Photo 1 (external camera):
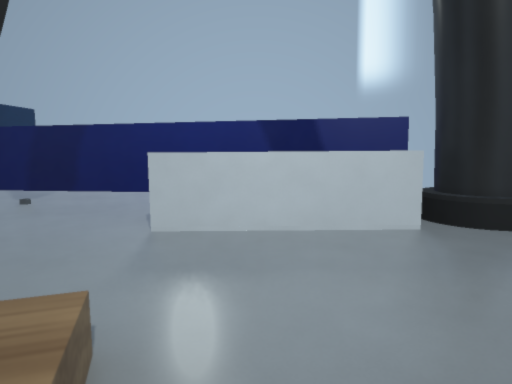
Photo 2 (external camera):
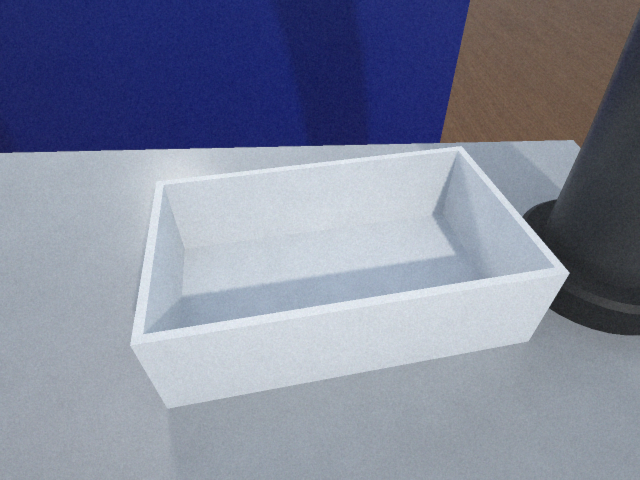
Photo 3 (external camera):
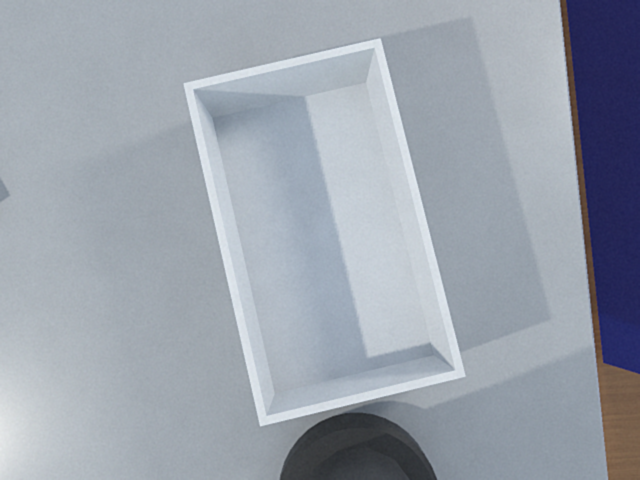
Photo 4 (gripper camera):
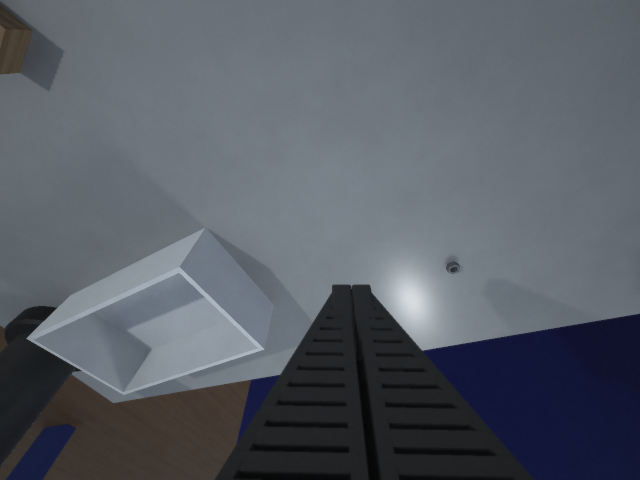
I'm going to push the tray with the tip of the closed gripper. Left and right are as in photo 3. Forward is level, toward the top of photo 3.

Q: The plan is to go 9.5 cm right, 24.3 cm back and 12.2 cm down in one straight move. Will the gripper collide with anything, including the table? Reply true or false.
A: true
